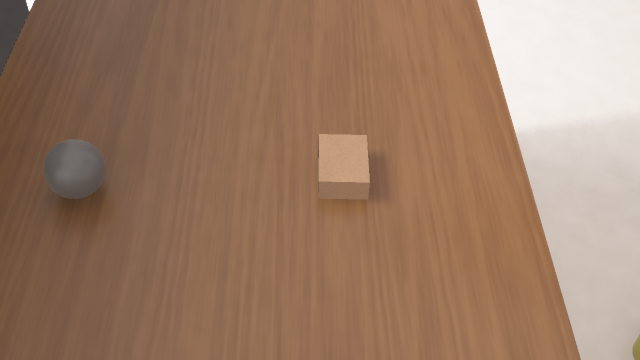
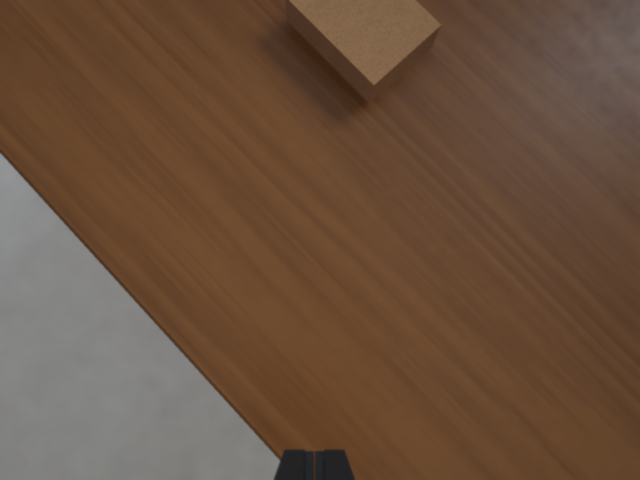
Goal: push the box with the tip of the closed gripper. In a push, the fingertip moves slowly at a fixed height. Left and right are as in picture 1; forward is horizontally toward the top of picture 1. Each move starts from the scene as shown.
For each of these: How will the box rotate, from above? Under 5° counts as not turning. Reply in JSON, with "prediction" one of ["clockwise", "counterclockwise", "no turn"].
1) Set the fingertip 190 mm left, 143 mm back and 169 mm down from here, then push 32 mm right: {"prediction": "counterclockwise"}
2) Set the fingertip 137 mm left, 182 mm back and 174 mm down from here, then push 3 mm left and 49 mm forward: {"prediction": "counterclockwise"}
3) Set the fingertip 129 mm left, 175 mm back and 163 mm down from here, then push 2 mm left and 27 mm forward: {"prediction": "counterclockwise"}
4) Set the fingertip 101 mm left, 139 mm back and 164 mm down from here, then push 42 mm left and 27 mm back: {"prediction": "clockwise"}
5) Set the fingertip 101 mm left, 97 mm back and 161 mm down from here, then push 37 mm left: {"prediction": "counterclockwise"}
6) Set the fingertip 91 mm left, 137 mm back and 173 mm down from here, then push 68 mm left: {"prediction": "clockwise"}
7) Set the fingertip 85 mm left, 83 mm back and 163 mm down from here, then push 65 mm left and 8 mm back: {"prediction": "counterclockwise"}
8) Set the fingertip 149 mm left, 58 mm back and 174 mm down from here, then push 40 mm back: {"prediction": "no turn"}
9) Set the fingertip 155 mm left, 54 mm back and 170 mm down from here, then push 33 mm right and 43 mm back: {"prediction": "clockwise"}
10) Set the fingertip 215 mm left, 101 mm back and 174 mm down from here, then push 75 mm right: {"prediction": "clockwise"}
